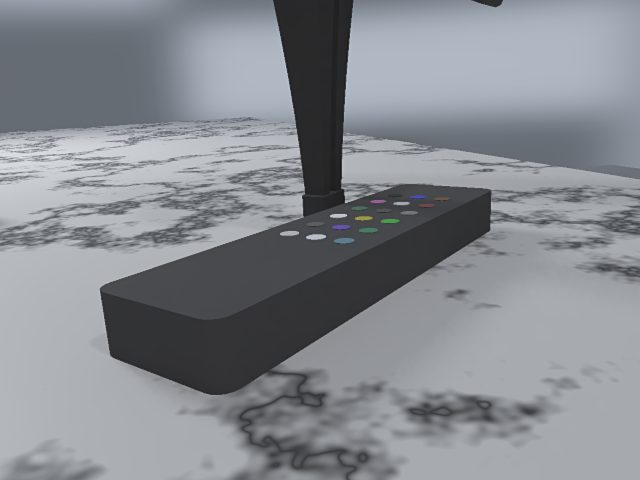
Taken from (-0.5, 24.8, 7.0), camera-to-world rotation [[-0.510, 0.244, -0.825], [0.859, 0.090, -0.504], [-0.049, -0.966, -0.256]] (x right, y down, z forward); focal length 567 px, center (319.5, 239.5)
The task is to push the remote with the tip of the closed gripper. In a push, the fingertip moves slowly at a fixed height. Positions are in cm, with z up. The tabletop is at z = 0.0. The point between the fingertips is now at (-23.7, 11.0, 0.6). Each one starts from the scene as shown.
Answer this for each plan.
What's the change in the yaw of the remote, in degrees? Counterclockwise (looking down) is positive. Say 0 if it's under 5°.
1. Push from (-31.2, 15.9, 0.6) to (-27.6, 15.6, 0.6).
0
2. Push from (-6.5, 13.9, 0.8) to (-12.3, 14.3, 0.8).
0
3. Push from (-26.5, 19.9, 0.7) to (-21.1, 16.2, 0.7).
9
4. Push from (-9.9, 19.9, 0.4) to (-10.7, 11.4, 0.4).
-26
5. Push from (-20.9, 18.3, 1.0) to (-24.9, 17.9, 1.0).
0
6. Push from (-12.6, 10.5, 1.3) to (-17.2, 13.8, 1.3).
11
